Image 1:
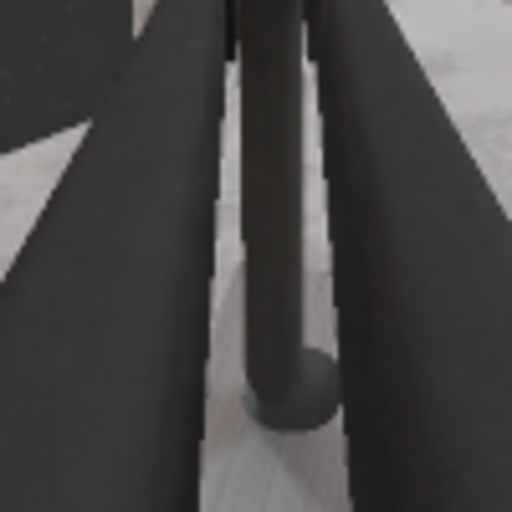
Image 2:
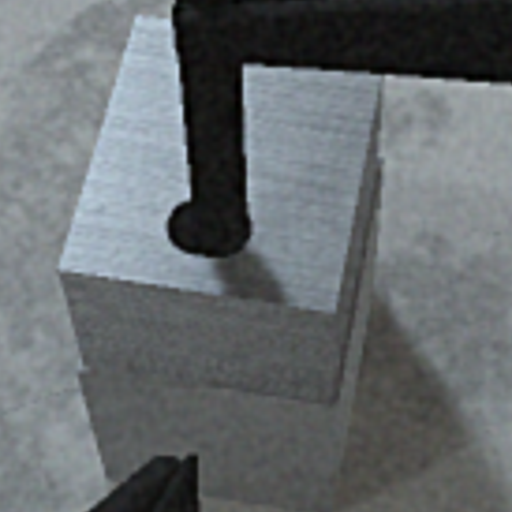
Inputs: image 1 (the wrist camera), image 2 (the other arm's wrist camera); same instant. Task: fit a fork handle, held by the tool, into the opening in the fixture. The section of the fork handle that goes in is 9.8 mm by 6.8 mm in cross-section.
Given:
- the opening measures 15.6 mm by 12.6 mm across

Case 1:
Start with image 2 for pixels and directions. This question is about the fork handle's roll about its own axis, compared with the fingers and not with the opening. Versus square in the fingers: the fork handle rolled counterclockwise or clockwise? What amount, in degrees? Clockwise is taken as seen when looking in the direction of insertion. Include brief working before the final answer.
Across its leading end, its midline runs from (205, 231) to (237, 236)
Square in the fingers, that would run from (205, 234) to (238, 233)
So it's rolled about 14° clockwise
=> clockwise, 14°

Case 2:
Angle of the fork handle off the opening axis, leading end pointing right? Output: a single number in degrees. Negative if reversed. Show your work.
Leading end at (221, 233)
30 mm back along its center line: (214, 129)
If it were straight, that would be at (213, 135)
The difference has a component of 2.1 px right
At about 6.18 px/mm, that's 2.1 / 6.18 = 0.3 mm
Its rear end leans asin(0.3 / 30) = 1° that way, so its leading end points left
=> -1

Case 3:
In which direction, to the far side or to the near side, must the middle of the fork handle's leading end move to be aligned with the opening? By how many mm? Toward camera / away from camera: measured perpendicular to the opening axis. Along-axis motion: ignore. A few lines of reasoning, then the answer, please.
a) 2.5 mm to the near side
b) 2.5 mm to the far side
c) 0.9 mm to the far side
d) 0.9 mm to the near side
Image 2: leading end at (221, 233), opening at (209, 227)
Image 1: leading end at (275, 390), opening at (294, 387)
Let g be the gap along the axis, d the offset away from image 2's camera, and s the offset to the right in image 2
s ≈ 2.1 mm
In image 2 it looks -1.4 mm out along the axis: 0.54 g + 0.84 d - 0.01 s = -1.4
In image 1 it looks -0.3 mm out along the axis: 0.79 g + 0.03 d - 0.62 s = -0.3
Solving: g = 1.4 mm, d = -2.5 mm
=> b

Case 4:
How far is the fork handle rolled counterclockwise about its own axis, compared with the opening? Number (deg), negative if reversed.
-1

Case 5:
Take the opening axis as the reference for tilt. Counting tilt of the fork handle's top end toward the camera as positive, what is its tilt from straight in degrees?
-2°

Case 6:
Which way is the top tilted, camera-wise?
Away from the camera.
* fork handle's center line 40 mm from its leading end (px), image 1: (271, 88)
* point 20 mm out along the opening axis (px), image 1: (286, 241)
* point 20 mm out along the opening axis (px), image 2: (203, 164)
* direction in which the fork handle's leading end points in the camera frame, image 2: [-0.05, 0.55, 0.83]
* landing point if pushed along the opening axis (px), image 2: (221, 237)
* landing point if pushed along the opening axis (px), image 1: (275, 400)
